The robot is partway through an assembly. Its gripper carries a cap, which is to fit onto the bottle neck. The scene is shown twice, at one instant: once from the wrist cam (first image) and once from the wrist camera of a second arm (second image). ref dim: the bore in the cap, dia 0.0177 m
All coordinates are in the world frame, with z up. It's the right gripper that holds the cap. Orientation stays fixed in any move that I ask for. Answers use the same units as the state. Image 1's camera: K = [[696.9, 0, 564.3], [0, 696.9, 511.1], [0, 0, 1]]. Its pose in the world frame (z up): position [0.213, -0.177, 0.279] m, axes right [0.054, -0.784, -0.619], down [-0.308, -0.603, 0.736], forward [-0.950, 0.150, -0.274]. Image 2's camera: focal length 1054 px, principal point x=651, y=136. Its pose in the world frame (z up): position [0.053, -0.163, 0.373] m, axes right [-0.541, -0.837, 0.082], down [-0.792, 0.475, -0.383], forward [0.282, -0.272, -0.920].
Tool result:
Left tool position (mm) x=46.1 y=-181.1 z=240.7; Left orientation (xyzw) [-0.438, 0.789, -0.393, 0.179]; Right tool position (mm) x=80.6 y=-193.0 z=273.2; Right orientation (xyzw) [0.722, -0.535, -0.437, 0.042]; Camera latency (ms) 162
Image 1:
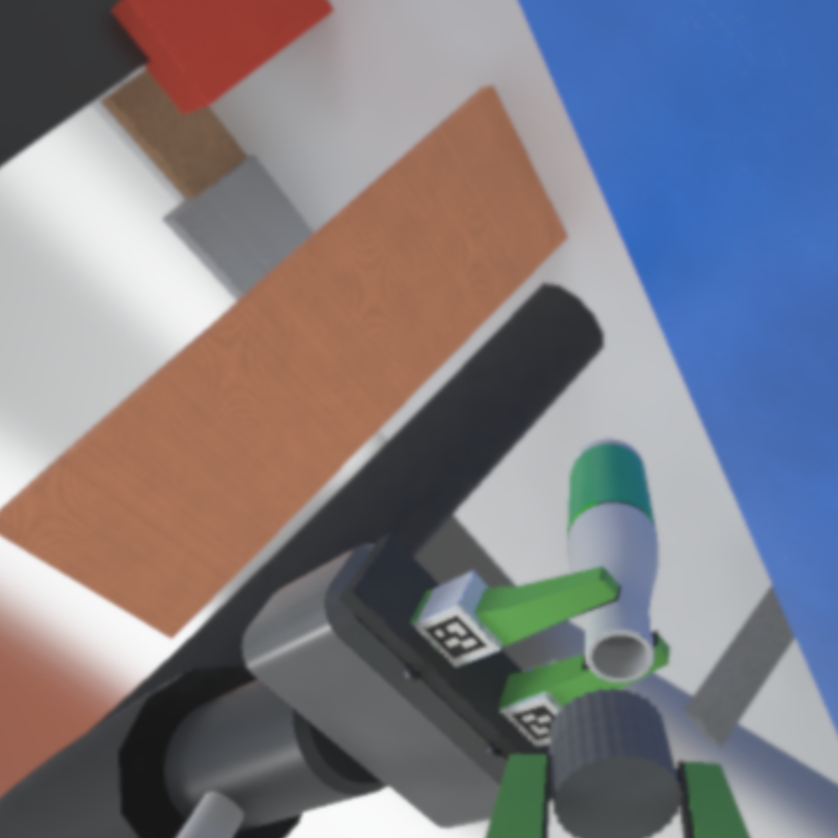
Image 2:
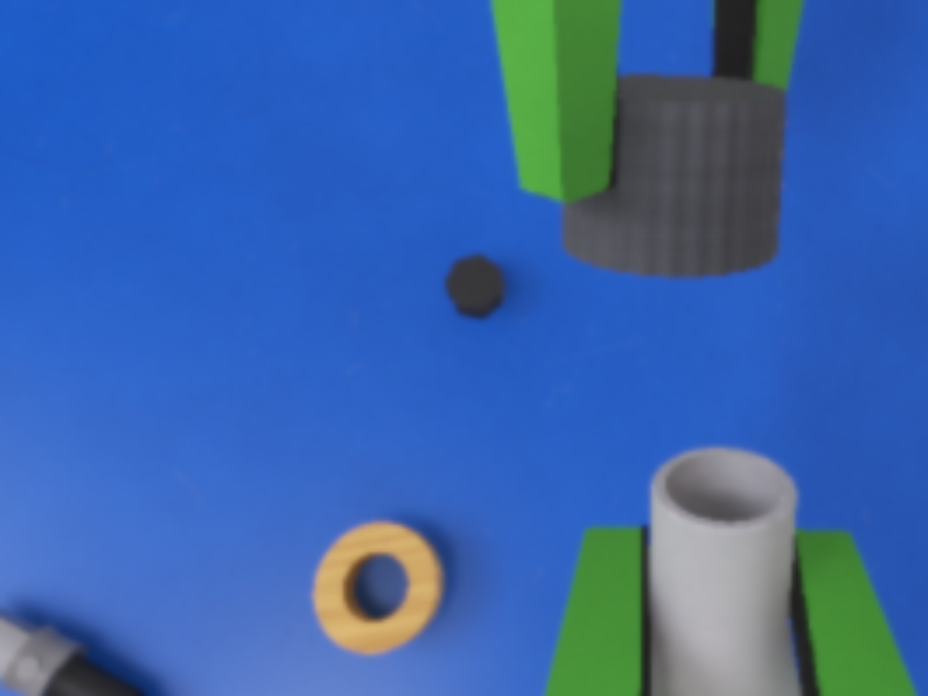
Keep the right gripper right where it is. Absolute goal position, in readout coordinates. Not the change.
x=80.6 y=-193.0 z=273.2

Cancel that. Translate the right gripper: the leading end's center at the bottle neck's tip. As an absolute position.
x=57.9 y=-187.2 z=256.4
